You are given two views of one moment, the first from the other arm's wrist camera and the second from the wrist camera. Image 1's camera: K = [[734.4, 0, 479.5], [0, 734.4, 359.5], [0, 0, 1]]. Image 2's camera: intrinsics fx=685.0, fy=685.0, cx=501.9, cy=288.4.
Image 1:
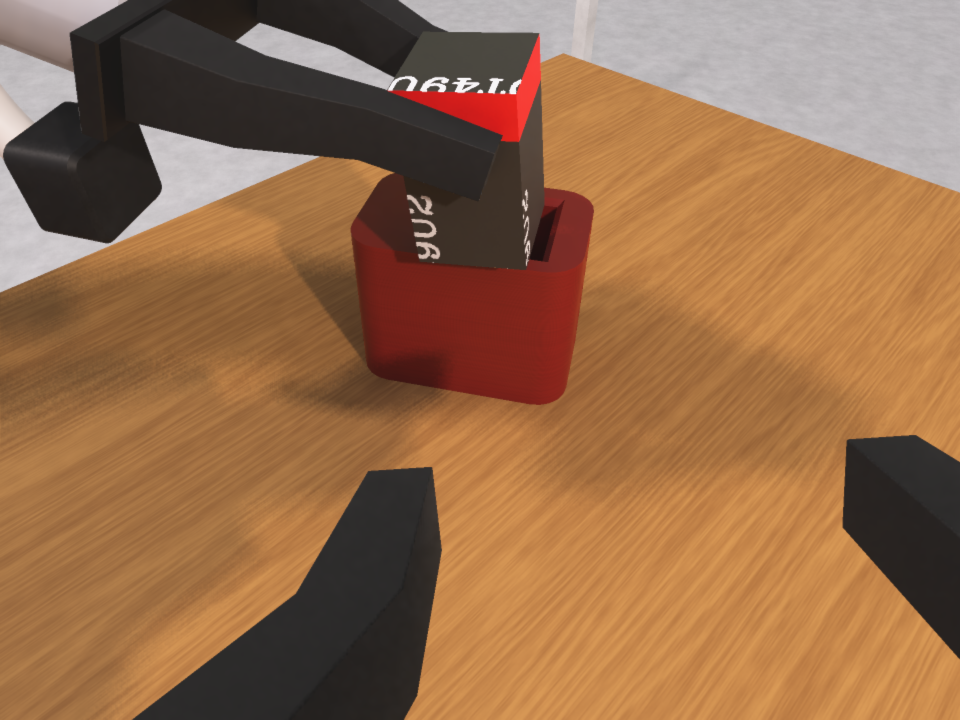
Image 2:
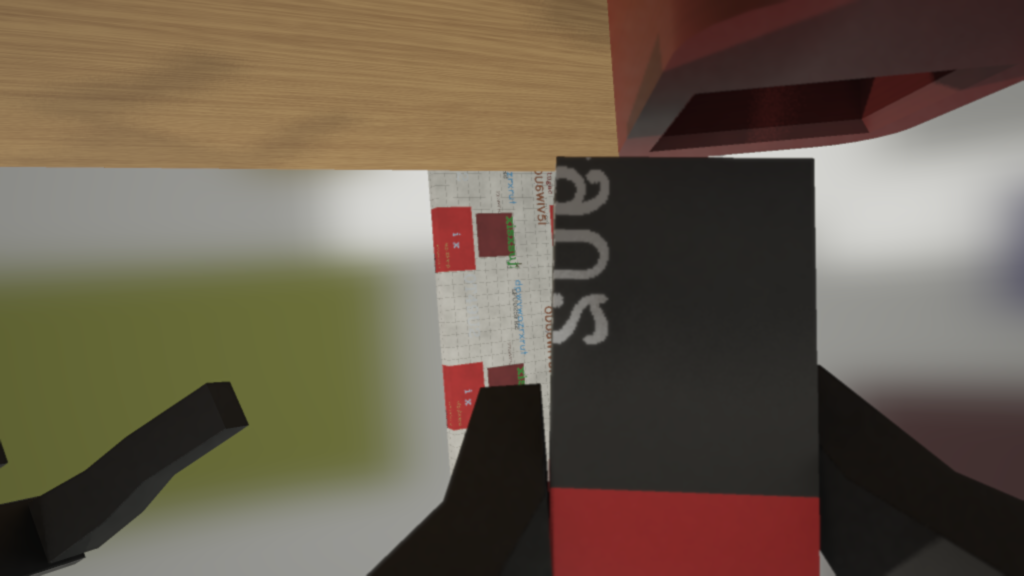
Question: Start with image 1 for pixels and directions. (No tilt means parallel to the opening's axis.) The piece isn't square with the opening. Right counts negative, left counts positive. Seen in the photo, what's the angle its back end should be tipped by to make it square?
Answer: -6°
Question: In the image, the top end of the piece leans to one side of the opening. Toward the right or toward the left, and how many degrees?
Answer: Toward the left, 6°
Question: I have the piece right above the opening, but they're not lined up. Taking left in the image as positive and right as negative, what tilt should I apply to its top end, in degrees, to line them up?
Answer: -6°
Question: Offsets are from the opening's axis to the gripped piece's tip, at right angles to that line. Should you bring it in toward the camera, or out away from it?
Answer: Out away from it
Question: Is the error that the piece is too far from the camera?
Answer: No
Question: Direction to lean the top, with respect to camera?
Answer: Away from the camera.
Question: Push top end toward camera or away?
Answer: away
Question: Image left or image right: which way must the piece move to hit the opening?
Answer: Image right
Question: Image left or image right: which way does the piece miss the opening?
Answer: Image left
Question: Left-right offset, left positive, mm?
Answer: 4.8 mm
